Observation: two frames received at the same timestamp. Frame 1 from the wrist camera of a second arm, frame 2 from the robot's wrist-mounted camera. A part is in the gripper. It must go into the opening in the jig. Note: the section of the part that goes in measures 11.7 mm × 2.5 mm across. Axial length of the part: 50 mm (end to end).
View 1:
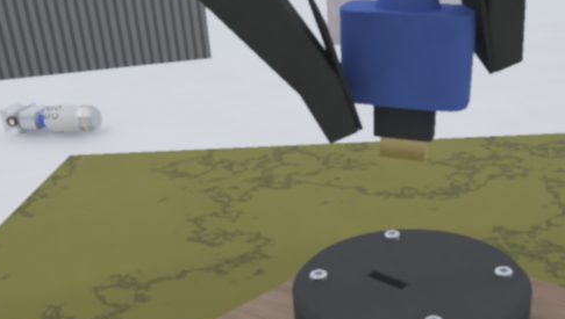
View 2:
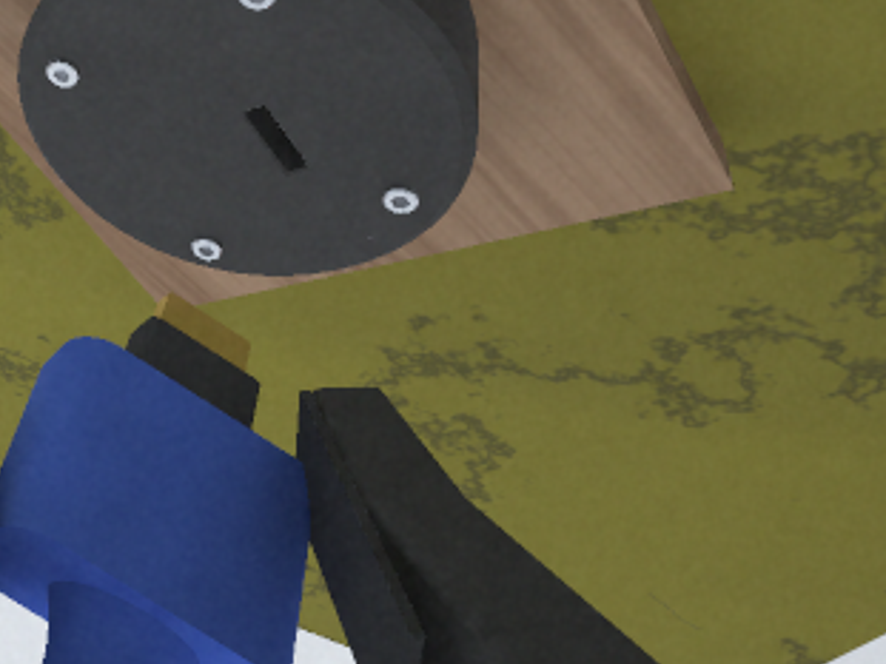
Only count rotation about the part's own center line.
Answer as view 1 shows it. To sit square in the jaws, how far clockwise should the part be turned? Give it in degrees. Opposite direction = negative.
-28

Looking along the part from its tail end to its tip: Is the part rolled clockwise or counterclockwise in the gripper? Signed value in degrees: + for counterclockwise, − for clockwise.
-28

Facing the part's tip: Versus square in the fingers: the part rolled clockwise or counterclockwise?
counterclockwise

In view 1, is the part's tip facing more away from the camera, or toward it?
away

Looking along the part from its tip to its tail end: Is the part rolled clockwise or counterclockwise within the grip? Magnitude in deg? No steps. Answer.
28 degrees counterclockwise

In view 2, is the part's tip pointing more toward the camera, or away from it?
away
